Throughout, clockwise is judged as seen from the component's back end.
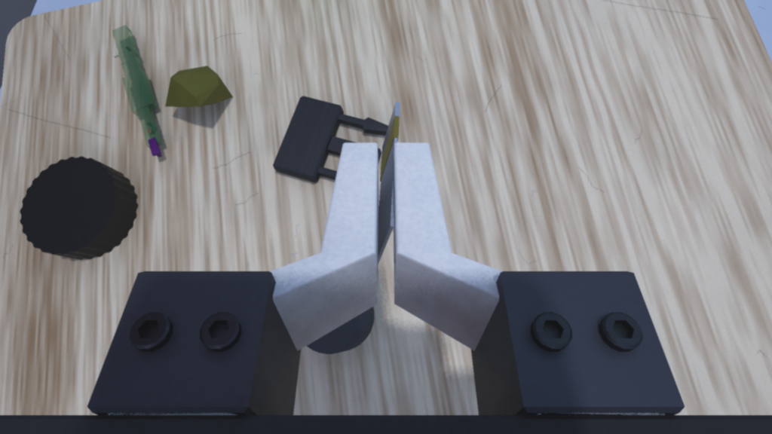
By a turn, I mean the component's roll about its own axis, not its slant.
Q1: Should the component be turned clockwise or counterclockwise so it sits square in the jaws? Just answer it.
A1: Counterclockwise
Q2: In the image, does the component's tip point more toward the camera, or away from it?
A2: Away
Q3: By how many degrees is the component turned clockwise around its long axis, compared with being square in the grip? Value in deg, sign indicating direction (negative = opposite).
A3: 12
